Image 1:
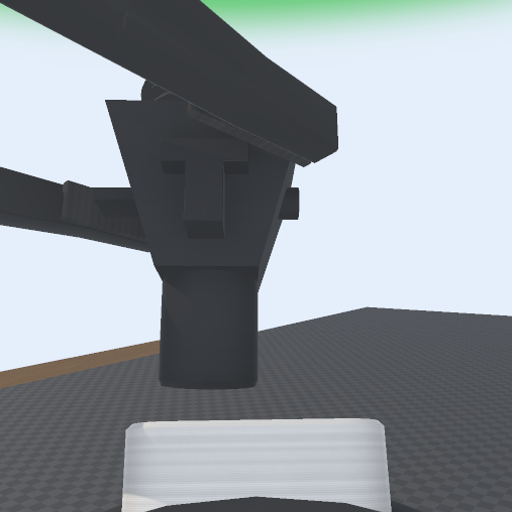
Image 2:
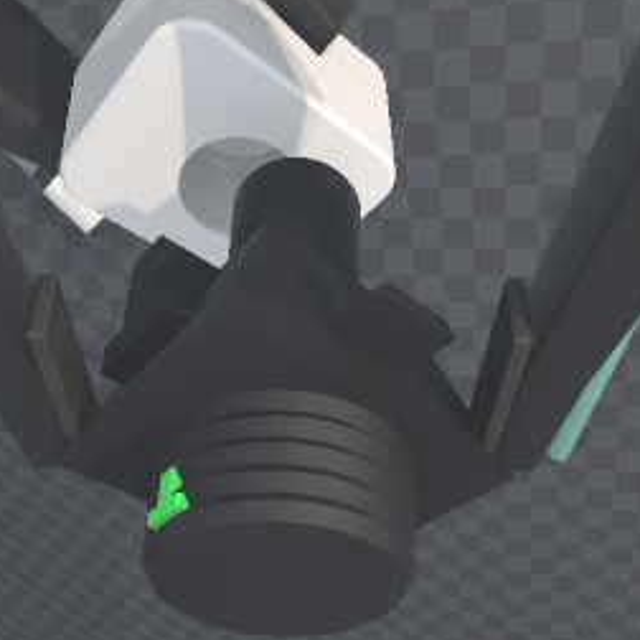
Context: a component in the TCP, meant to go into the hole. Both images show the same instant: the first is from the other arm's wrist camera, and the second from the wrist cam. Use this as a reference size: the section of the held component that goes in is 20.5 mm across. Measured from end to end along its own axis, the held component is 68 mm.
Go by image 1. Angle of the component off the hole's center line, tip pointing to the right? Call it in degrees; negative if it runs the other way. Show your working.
Tip at (208, 385)
50 mm back along its center line: (212, 164)
If it were straight, that would be at (209, 170)
The difference has a component of 3.4 px to the right
At about 4.34 px/mm, that's 3.4 / 4.34 = 0.8 mm
Its back end leans asin(0.8 / 50) = 1° that way, so its tip points to the left
So: -1
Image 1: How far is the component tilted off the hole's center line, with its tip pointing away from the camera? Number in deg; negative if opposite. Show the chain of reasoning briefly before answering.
Tip at (208, 385)
50 mm back along its center line: (212, 164)
If it were straight, that would be at (209, 170)
The difference has a component of 6.5 px nearer to the camera
At about 2.23 px/mm, that's 6.5 / 2.23 = 2.9 mm
Its back end leans asin(2.9 / 50) = 3° that way, so its tip points further from the camera
So: 3
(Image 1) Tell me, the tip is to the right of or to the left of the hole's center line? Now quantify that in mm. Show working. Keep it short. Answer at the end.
Tip at (208, 385), hole at (255, 431)
Gap along the axis ≈ 9.7 mm
Pushed straight in, it lands at (207, 433)
Its miss has a component of 47.7 px to the left
Scale that way ≈ 5.08 px/mm
Offset = 47.7 / 5.08 = 9.4 mm
So: 9.4 mm left
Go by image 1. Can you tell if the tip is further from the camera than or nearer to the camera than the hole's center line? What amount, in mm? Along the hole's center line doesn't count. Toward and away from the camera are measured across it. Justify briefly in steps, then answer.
Image 1: tip at (208, 385), hole at (255, 431)
Image 2: tip at (297, 208), hole at (240, 189)
Let g be the gap along the axis, d the offset away from image 1's camera, and s the offset to the right in image 1
s ≈ -9.4 mm
In image 1 it looks 9.3 mm out along the axis: 1.0 g - 0.07 d = 9.3
In image 2 it looks 9.3 mm across the axis (right is positive): 0.83 d - 0.55 s = 9.3
Solving: g = 9.6 mm, d = 5.0 mm
So: 5.0 mm further
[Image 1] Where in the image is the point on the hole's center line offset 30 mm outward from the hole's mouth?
(253, 284)
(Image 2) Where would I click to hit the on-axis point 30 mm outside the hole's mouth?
(237, 323)
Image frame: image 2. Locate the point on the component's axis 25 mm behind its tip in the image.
(291, 323)
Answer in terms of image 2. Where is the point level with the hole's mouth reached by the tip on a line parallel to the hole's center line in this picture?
(296, 167)
